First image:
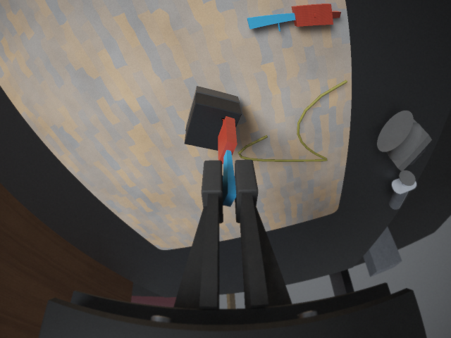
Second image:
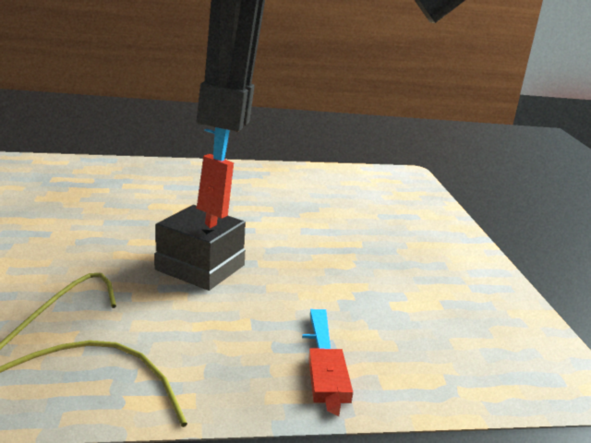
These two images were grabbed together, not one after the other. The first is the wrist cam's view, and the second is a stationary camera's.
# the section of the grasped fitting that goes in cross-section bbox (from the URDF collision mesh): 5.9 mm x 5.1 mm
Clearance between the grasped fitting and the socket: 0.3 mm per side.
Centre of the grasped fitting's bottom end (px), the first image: x=225, y=122
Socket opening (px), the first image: x=225, y=121
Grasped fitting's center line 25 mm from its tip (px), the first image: x=226, y=142
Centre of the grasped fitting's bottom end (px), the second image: x=210, y=225
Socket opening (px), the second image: x=207, y=231
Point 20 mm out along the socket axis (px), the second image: x=208, y=195
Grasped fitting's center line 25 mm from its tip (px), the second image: x=216, y=179
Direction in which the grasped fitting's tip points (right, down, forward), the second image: [-0.17, 0.90, 0.39]
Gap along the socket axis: 3.6 mm
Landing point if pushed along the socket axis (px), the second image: x=210, y=231
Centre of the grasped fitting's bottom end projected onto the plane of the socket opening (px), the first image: x=225, y=119
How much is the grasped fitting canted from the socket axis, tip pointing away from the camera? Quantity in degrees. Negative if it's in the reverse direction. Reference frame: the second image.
-1
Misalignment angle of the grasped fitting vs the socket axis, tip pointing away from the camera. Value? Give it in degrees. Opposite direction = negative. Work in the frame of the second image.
-1
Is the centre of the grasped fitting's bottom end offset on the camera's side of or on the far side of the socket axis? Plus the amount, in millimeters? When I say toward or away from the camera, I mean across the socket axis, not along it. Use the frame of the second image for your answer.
0.7 mm to the camera's side
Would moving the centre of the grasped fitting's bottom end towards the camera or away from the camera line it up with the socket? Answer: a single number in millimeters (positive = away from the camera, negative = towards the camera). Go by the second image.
0.7
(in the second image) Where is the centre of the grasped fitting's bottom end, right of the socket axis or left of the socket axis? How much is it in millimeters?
1.5 mm right
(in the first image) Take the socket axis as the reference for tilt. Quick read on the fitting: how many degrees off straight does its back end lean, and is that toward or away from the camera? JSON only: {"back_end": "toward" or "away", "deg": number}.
{"back_end": "toward", "deg": 5}
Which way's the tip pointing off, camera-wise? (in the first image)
Away from the camera.
